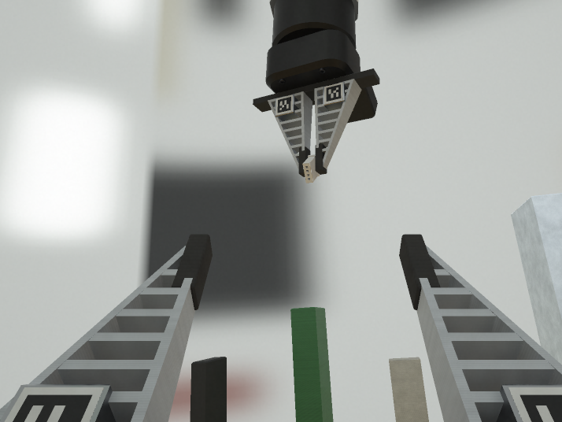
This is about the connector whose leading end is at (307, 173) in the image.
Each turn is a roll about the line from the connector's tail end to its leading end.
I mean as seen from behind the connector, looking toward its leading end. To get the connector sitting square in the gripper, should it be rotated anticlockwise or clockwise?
clockwise
